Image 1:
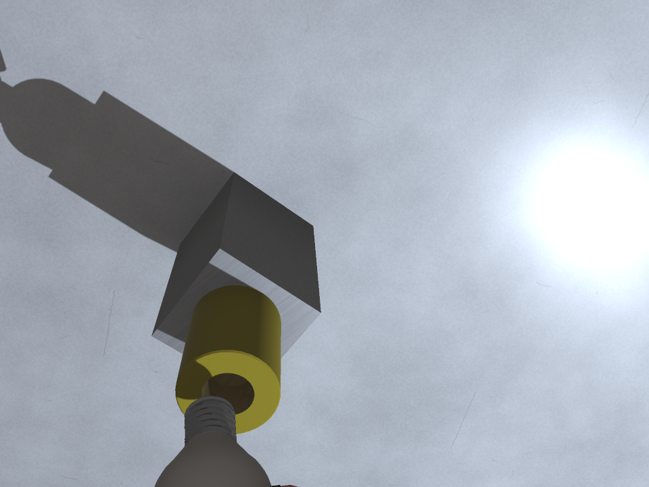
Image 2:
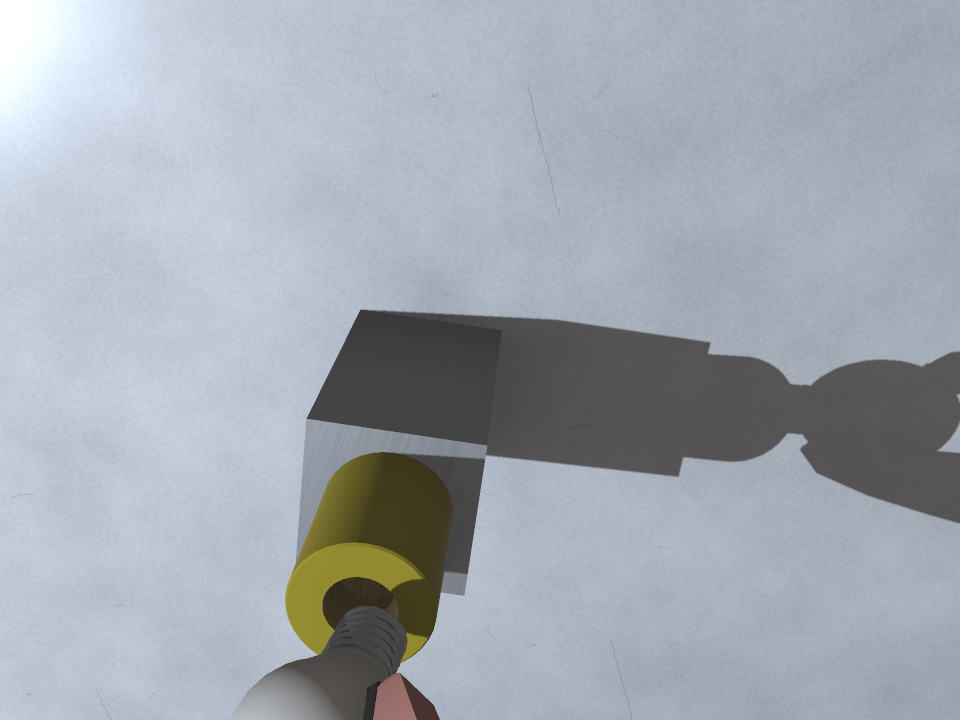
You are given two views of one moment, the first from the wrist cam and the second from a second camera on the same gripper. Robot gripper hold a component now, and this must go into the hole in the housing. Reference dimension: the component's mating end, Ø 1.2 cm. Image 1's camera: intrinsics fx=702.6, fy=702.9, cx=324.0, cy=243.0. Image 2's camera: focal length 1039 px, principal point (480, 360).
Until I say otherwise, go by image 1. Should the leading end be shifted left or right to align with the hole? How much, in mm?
Right, 3.7 mm

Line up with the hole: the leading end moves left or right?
Right

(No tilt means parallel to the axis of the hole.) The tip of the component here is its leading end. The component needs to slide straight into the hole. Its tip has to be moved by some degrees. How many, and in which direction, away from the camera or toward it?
4 degrees, away from the camera.

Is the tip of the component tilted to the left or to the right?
The tip is tilted to the left.
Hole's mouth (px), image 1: (228, 394)
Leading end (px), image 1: (209, 413)
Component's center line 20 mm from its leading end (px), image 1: (211, 480)
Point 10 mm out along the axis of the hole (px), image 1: (225, 421)
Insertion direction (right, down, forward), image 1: [-0.05, -0.43, 0.90]
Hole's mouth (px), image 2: (360, 609)
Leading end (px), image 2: (373, 634)
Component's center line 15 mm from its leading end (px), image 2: (343, 695)
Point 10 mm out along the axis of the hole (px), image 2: (349, 647)
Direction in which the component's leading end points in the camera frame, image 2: [0.20, -0.36, 0.91]
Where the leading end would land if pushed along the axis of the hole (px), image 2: (380, 604)
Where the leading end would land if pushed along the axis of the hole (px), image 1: (213, 392)

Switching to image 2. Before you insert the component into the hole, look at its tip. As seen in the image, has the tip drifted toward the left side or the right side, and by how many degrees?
The right side, 8 degrees

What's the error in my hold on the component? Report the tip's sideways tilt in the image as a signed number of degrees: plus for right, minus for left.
8°
